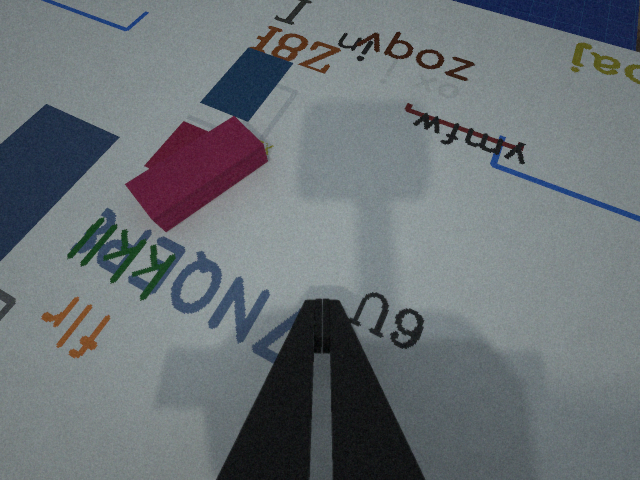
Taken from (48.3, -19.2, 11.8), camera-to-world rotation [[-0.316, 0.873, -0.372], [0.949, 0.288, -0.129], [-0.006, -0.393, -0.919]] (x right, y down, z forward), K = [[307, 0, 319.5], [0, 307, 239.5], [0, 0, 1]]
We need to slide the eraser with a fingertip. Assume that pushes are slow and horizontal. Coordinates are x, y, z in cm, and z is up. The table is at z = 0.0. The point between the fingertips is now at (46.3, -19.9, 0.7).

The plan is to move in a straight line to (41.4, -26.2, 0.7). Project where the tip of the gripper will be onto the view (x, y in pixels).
(221, 158)

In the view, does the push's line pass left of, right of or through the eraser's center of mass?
Right of it

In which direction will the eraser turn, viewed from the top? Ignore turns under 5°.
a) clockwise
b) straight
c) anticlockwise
c
